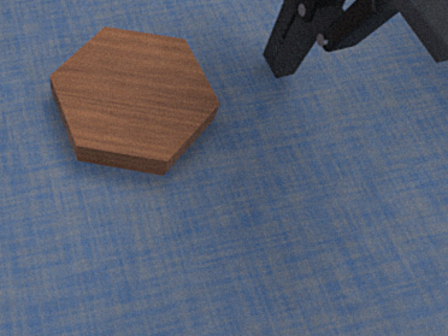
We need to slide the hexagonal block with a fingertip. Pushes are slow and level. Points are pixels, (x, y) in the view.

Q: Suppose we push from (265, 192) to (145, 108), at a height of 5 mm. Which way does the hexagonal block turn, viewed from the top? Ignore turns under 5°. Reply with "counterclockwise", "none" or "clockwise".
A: none
